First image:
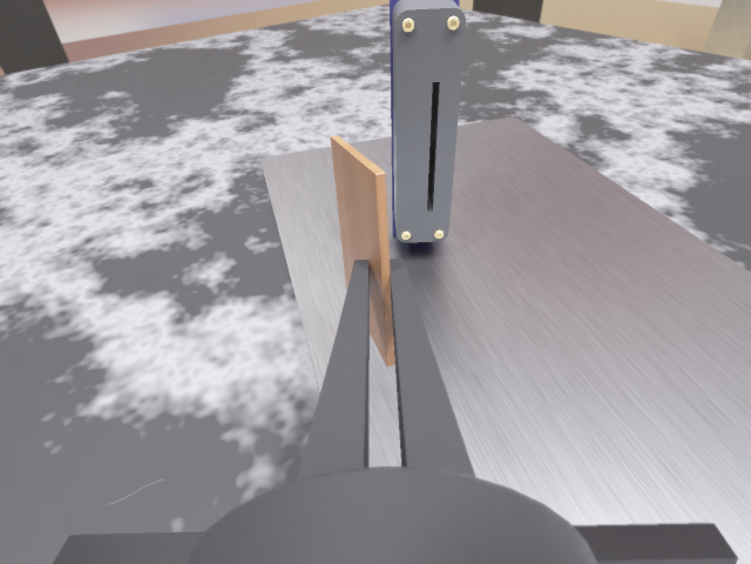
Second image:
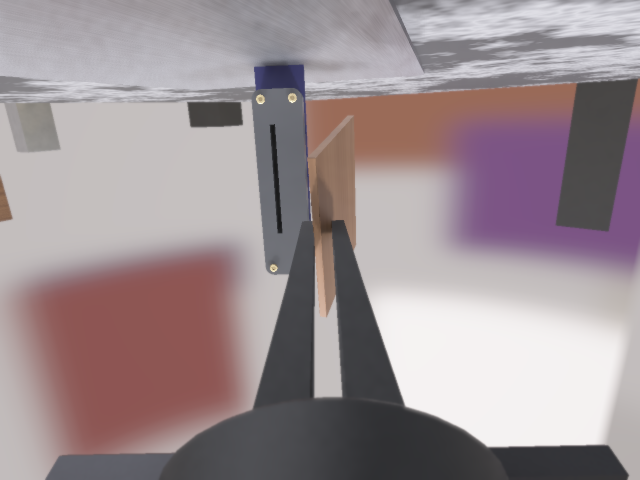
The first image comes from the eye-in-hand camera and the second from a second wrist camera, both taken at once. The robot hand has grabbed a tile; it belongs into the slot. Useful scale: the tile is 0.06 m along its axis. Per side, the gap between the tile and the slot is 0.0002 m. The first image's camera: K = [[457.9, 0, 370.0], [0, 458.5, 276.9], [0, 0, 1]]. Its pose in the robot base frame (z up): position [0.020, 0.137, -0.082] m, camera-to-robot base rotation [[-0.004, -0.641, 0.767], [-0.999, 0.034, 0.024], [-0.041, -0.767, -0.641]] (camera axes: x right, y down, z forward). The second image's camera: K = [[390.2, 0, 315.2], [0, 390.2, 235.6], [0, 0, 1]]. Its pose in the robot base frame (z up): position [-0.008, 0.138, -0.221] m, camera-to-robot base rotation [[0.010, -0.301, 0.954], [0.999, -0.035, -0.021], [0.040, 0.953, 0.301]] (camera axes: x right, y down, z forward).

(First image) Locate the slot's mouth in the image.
(432, 153)
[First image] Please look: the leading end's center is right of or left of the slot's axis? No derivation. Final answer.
left
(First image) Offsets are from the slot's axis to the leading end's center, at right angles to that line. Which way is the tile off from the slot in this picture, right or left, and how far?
Left, 43.7 mm
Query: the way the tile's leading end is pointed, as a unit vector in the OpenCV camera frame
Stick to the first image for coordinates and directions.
[-0.28, -0.44, 0.85]
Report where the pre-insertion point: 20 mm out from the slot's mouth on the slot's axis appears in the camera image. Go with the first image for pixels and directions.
(437, 172)
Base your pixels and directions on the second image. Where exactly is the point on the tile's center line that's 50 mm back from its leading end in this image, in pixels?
(325, 233)
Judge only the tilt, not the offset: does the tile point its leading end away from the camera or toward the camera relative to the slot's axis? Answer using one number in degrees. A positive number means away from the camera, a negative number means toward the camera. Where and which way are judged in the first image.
+11
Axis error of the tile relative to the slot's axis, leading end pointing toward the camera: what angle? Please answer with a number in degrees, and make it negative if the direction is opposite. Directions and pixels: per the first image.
-11
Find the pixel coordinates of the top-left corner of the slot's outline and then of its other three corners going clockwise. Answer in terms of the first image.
(432, 82), (439, 81), (432, 212), (426, 212)
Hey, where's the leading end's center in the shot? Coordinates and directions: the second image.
(352, 185)
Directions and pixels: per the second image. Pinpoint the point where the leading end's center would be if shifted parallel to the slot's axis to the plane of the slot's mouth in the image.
(346, 171)
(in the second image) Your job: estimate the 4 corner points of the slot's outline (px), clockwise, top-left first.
(269, 124), (275, 124), (282, 233), (277, 233)
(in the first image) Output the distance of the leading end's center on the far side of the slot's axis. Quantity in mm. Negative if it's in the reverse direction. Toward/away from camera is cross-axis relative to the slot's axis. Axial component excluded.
+2.0
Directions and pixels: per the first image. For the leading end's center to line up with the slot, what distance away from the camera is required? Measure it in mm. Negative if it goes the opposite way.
-2.0
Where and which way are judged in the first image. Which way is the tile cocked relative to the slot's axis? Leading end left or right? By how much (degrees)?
left, 17°
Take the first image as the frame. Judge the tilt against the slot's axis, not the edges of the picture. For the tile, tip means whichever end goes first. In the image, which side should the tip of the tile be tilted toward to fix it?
Right
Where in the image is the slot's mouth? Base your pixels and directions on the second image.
(276, 181)
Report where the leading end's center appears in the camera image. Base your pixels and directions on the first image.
(342, 217)
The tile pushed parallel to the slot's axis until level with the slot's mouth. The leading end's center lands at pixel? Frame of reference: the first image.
(346, 165)
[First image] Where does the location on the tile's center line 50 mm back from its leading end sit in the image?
(376, 266)
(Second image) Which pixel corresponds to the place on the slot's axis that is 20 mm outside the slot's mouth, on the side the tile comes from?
(272, 186)
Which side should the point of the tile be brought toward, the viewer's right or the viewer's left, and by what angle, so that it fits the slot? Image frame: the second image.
The viewer's left, 16°
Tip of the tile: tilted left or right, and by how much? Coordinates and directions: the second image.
Right by 16°
